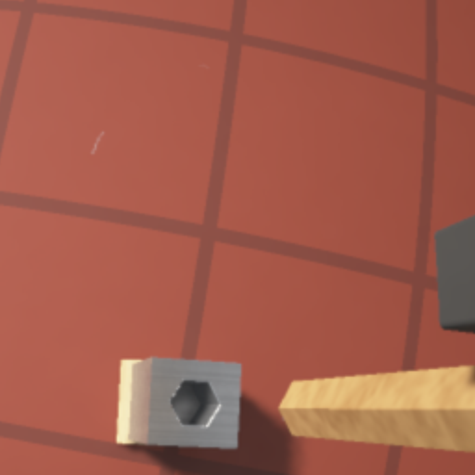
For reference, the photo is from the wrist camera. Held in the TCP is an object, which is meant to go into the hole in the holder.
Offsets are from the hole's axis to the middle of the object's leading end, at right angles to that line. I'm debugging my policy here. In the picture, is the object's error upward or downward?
Downward
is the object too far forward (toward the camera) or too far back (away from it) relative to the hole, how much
too far back, 6 mm
